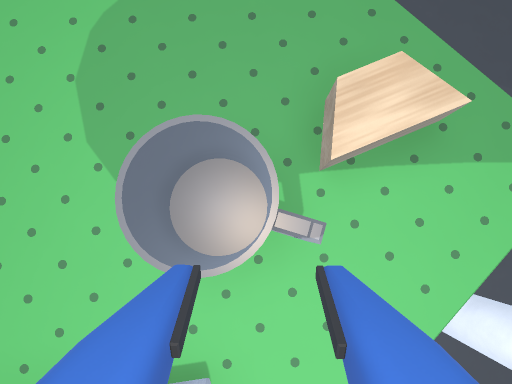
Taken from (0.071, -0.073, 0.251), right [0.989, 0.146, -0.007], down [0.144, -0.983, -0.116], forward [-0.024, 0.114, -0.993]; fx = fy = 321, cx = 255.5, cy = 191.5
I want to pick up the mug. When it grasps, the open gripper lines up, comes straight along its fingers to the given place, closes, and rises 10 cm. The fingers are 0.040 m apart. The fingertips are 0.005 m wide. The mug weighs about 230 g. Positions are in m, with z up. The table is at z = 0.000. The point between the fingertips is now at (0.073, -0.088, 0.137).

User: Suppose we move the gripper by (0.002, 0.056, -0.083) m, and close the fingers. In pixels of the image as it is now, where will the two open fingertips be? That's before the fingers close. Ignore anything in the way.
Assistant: (241, 164) and (305, 164)

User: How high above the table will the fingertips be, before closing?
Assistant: 0.054 m

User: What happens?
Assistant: It's held firmly, and lifts cleanly.

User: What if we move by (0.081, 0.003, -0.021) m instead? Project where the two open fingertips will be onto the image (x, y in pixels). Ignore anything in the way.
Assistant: (405, 285) and (503, 286)

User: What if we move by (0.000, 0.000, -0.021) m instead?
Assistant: (209, 264) and (306, 264)
